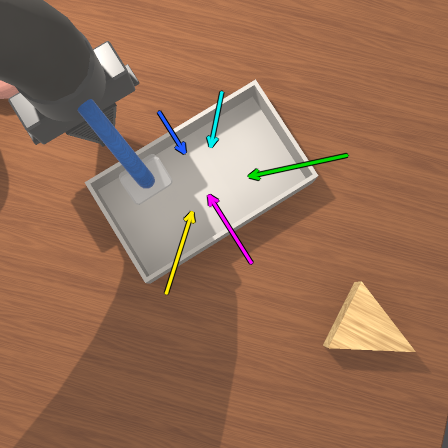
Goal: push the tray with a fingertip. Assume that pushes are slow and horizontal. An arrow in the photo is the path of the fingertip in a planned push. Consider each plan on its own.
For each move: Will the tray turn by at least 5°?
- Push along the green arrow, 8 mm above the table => No
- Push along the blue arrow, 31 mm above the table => No
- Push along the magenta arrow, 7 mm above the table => No
